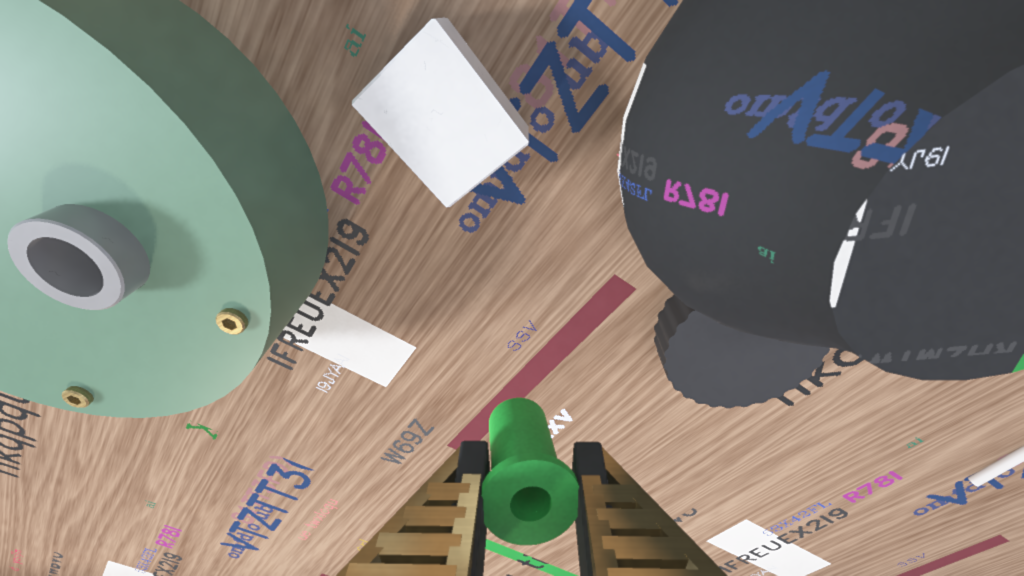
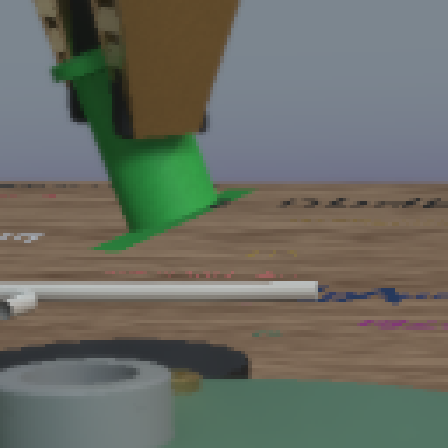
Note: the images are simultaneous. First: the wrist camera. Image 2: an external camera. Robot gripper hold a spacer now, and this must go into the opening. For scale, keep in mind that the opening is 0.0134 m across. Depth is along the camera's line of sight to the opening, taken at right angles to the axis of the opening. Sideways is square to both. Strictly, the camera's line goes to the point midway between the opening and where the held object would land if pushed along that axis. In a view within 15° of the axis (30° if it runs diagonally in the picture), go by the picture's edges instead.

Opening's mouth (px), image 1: (65, 268)
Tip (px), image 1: (517, 423)
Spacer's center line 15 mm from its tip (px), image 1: (524, 467)
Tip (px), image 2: (174, 214)
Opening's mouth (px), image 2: (79, 374)
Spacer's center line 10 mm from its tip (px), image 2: (148, 146)
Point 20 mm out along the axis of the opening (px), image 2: (70, 195)
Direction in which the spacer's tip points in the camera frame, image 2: [0.34, 0.92, 0.20]
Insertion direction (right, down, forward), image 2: [0.03, 0.97, 0.22]
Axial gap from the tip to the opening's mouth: 4 mm
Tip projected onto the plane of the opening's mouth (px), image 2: (175, 245)
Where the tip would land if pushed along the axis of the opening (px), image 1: (518, 408)

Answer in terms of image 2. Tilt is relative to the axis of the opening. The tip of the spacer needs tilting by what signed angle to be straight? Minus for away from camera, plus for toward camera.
-1.9°

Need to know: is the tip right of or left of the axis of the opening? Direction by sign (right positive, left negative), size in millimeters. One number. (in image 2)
12

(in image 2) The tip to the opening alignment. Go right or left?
Left

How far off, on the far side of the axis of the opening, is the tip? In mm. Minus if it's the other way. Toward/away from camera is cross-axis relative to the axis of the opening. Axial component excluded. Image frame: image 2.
94

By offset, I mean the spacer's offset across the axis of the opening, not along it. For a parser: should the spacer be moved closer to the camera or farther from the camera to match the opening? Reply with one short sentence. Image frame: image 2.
It should be moved closer to the camera.

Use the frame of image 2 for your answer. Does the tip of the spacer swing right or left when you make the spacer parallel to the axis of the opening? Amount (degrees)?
18.1° left

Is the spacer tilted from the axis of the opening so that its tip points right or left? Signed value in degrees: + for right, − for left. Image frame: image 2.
18.1

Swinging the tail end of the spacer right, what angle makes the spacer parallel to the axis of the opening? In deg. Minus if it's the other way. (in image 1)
4.9

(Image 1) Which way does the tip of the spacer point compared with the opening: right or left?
Right

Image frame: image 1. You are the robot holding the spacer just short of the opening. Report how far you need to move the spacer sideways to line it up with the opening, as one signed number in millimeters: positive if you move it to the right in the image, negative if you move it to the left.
-92 mm

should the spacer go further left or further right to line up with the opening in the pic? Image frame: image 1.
further left
